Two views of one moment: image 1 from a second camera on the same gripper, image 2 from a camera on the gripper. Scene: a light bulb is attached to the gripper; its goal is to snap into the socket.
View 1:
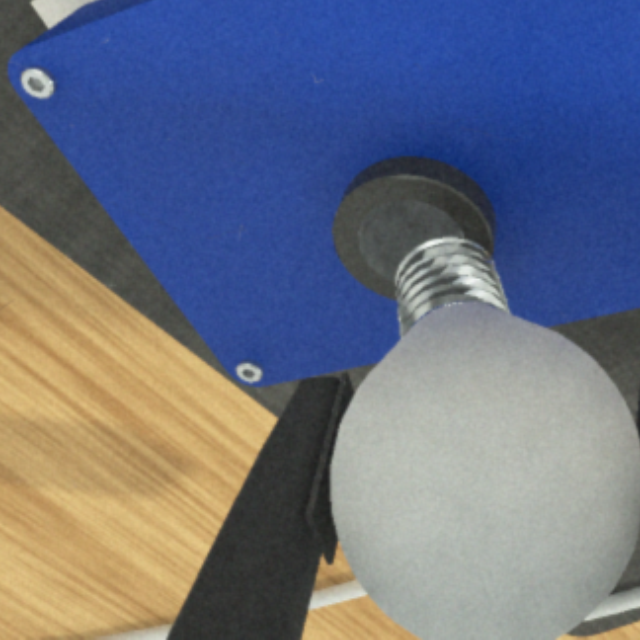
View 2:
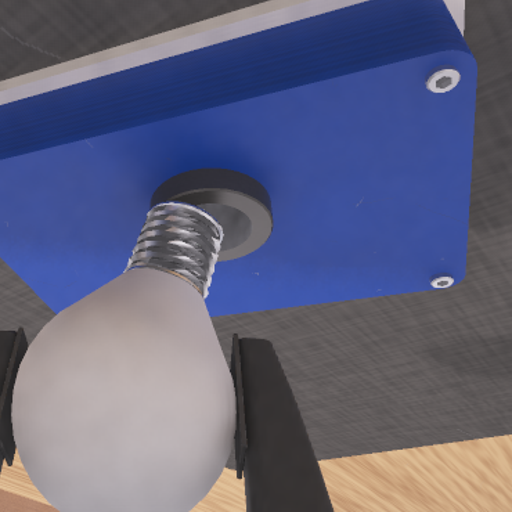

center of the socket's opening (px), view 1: (412, 244)
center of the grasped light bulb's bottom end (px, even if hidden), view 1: (445, 275)
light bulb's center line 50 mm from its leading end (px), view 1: (505, 555)
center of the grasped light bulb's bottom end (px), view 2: (185, 224)
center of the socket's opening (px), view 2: (210, 229)
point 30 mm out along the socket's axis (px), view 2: (215, 361)
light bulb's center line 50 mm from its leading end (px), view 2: (100, 470)
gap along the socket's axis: 2 mm
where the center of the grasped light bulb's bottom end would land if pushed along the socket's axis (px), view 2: (185, 216)
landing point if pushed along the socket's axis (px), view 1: (446, 266)

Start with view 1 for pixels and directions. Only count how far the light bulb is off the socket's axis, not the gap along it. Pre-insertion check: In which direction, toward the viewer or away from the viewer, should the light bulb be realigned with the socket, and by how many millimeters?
Toward the viewer, 3 mm

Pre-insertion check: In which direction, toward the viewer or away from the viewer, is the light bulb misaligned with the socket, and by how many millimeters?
Away from the viewer, 3 mm

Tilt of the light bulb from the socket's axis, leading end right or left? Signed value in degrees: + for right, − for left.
-14.7

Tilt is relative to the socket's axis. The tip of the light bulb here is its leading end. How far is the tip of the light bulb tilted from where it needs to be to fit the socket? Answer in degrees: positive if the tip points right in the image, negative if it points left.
-14.7°
